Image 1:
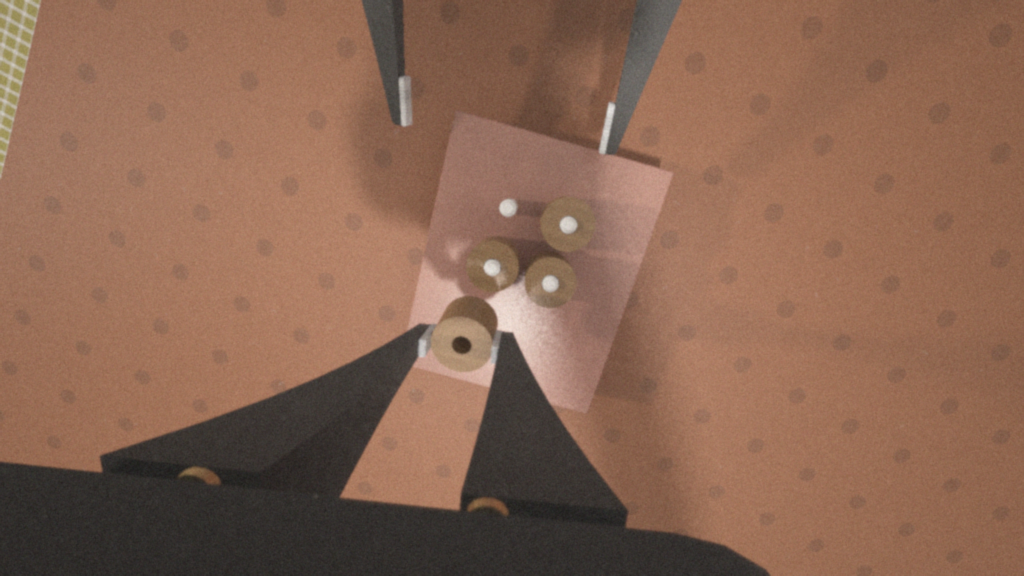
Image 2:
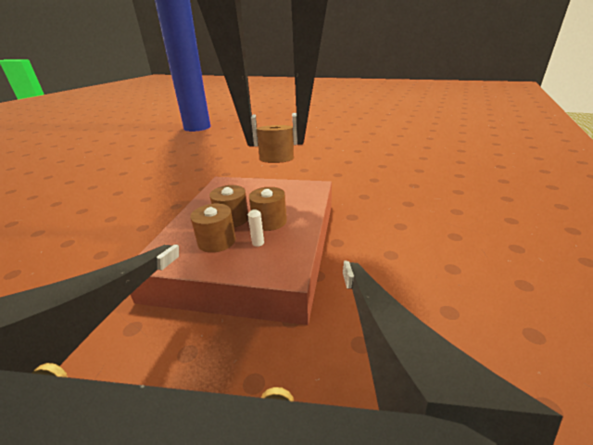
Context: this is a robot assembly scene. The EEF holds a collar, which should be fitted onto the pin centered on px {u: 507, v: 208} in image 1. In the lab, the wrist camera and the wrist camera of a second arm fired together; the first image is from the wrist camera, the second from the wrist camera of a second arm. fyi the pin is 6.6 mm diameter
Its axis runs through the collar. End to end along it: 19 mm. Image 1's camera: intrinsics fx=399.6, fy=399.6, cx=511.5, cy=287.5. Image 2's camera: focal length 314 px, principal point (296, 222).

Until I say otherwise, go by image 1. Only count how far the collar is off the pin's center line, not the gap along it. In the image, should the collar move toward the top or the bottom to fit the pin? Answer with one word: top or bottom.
top
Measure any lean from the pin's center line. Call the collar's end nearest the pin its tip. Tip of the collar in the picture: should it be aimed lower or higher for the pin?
lower
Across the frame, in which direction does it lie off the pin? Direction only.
left
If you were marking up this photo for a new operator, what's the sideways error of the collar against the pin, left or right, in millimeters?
Left, 14.0 mm
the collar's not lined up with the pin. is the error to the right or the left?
to the left
